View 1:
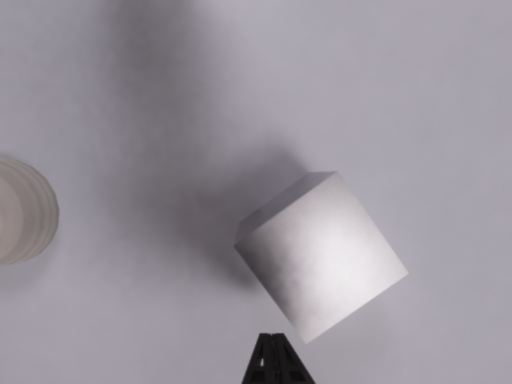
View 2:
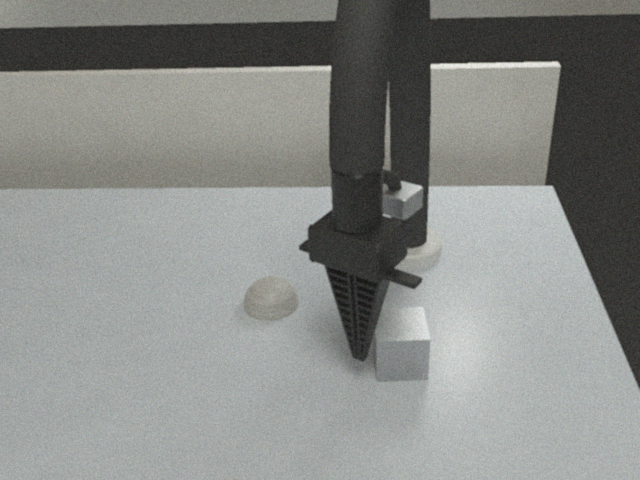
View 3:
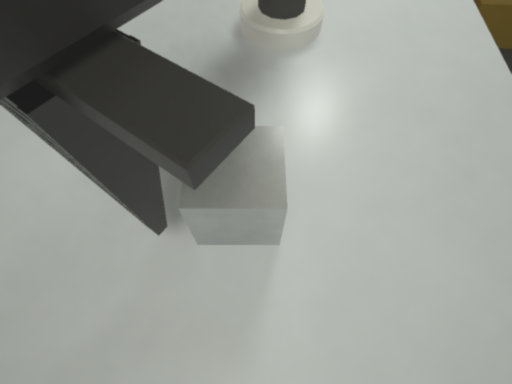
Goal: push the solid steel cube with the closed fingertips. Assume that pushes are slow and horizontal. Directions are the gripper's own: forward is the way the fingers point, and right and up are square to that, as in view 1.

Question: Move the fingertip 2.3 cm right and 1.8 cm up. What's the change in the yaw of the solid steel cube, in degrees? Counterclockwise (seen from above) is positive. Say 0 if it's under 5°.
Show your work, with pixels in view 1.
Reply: The push goes from (271, 339) to (314, 306).
In view 1, it goes mostly right.
The center of mass is at (308, 242). Projected to the push's height, it's at (311, 246).
The push's line passes below the center of mass.
Pushing right, below the center of mass, turns it counterclockwise.
Answer: 18
